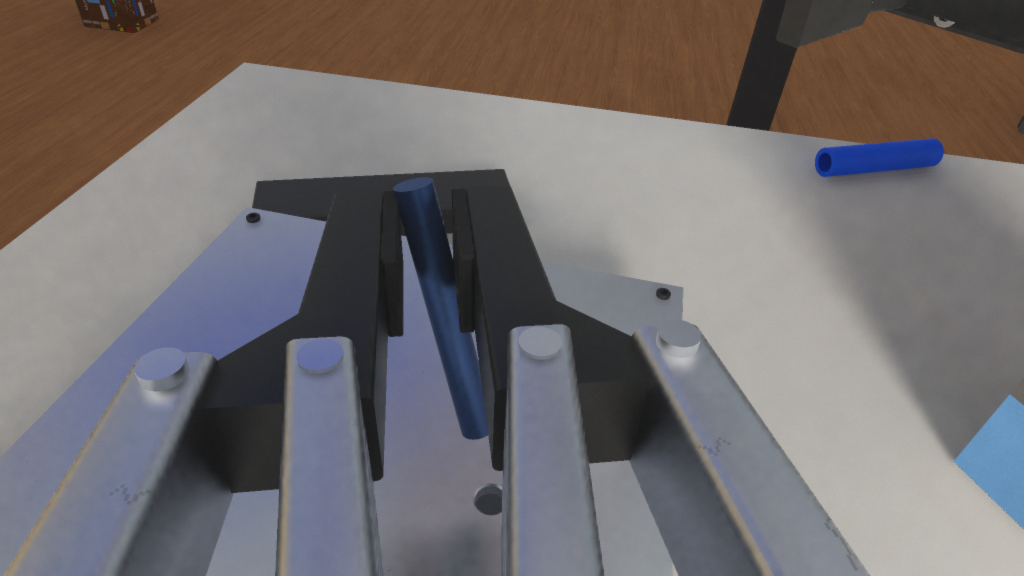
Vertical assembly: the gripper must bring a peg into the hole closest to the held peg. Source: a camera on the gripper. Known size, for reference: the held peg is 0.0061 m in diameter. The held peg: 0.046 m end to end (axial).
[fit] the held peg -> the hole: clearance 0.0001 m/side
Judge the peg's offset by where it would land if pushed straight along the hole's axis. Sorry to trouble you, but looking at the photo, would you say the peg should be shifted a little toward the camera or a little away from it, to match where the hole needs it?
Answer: toward
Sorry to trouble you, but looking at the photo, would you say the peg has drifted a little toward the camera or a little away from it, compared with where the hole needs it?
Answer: away
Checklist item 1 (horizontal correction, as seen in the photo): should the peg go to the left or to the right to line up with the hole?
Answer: Right
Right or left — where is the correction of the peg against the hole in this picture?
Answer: Right
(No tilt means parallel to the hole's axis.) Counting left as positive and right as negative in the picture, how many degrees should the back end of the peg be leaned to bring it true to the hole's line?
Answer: -14°
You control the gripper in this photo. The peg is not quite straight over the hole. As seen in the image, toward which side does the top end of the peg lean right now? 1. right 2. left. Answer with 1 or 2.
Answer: 2
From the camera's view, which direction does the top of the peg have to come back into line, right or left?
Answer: Right
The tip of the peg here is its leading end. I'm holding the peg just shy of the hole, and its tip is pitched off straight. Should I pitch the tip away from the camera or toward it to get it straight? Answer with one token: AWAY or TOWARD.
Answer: AWAY
